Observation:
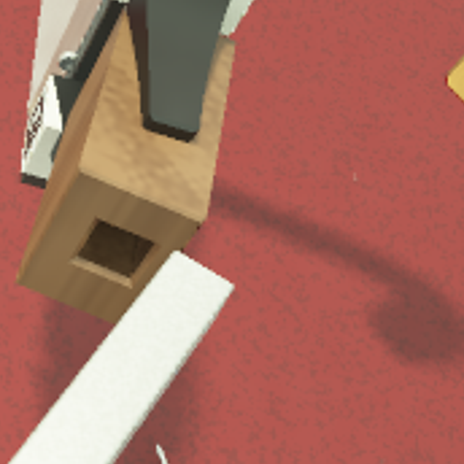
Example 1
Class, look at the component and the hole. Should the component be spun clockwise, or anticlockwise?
clockwise

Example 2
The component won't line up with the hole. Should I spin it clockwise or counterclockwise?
Spin it 8° clockwise.

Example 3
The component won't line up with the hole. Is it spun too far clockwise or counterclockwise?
It's spun 8° too far counterclockwise.

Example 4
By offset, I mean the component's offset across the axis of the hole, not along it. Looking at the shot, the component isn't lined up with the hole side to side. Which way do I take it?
Left

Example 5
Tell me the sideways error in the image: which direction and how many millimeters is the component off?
Right, 13.6 mm

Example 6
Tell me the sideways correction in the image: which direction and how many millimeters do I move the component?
Left, 13.6 mm

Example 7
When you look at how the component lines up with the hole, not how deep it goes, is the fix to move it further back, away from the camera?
Yes

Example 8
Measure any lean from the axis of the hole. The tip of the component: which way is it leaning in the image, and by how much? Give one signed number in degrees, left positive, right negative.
-20°

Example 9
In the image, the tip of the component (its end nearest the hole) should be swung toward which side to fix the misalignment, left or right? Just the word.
left

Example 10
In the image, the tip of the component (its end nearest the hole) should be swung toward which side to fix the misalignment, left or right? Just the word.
left

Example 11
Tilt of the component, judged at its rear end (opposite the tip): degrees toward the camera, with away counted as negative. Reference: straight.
-2°

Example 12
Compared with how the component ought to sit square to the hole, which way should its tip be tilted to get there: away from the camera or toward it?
Away from the camera

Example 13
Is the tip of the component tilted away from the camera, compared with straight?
No
